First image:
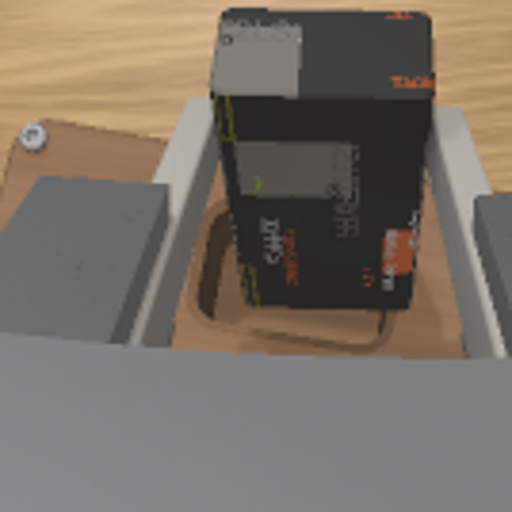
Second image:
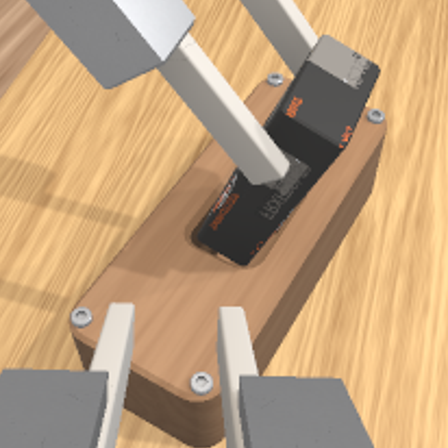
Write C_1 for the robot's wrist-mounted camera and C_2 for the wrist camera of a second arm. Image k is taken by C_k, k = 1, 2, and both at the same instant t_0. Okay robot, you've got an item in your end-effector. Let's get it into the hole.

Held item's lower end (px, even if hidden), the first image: (328, 272)
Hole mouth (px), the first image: (295, 275)
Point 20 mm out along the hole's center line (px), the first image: (291, 258)
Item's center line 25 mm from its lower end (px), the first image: (326, 201)
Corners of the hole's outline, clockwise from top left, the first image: (213, 203), (397, 232), (381, 346), (191, 316)
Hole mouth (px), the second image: (247, 211)
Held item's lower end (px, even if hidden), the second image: (240, 216)
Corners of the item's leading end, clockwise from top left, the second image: (236, 170), (279, 196), (243, 267), (196, 239)
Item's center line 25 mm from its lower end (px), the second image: (271, 174)
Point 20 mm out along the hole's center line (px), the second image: (248, 169)
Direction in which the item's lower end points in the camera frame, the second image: [-0.32, 0.49, 0.81]
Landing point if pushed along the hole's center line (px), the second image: (239, 226)
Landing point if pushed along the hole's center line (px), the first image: (328, 275)
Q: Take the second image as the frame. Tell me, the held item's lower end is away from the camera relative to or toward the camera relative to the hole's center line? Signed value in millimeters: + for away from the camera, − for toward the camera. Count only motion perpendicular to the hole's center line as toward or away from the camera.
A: -6
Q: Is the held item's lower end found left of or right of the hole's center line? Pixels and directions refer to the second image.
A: Left
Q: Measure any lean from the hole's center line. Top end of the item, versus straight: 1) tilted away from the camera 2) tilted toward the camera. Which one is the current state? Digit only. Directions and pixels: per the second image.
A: 2
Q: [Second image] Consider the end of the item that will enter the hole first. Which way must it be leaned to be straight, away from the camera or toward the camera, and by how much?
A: Toward the camera, 7°
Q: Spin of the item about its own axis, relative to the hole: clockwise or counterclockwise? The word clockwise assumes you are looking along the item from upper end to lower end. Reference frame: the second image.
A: Counterclockwise
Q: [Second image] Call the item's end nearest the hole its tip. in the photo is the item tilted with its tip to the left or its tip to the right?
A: left
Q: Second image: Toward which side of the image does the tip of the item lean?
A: Left
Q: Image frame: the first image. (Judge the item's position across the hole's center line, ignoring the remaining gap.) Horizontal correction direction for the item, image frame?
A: left
